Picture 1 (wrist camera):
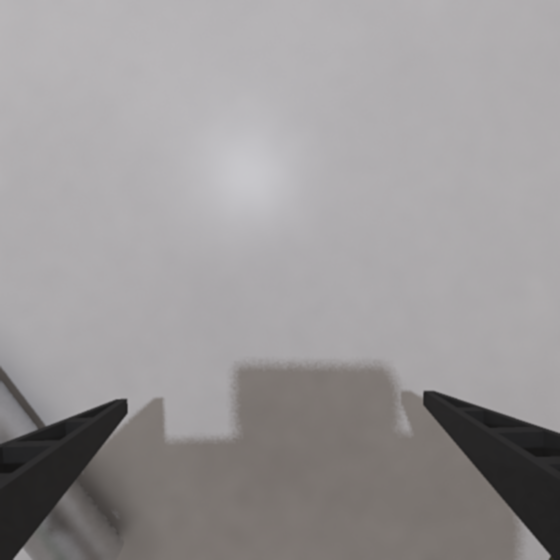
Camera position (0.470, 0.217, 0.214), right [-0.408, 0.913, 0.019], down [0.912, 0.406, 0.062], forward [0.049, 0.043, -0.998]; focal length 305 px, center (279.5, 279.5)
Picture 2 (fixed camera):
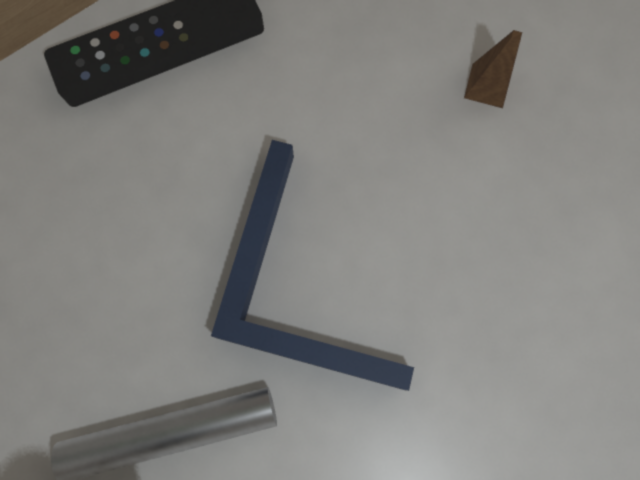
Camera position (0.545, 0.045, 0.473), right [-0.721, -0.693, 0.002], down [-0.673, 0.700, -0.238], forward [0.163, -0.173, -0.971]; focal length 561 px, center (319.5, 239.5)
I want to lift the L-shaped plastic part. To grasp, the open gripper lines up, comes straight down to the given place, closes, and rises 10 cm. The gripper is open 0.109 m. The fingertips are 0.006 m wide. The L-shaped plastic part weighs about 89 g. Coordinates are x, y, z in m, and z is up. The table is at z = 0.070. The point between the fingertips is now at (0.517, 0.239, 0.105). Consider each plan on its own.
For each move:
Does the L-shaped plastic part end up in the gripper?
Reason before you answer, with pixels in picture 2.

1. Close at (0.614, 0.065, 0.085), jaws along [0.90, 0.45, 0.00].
Open fingertips: (152, 303) and (302, 351)
Their height above the table: 0.015 m
Way in: a finger hits the L-shaped plastic part at (309, 348).
Answer: No

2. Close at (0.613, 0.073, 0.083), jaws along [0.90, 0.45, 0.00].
Open fingertips: (146, 313) and (296, 361)
Their height above the table: 0.013 m
Way in: a finger hits the L-shaped plastic part at (300, 358).
Answer: No
